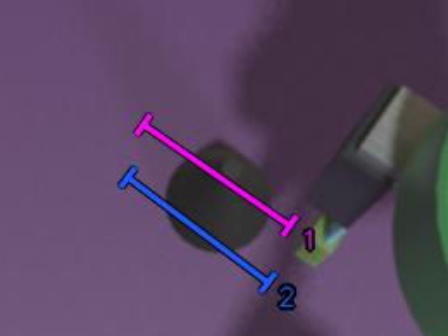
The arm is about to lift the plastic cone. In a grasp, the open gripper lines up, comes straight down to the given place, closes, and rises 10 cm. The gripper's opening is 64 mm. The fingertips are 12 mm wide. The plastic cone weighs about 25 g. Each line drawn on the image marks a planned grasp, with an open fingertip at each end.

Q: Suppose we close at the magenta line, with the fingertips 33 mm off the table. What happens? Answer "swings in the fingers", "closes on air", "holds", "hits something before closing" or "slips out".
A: holds
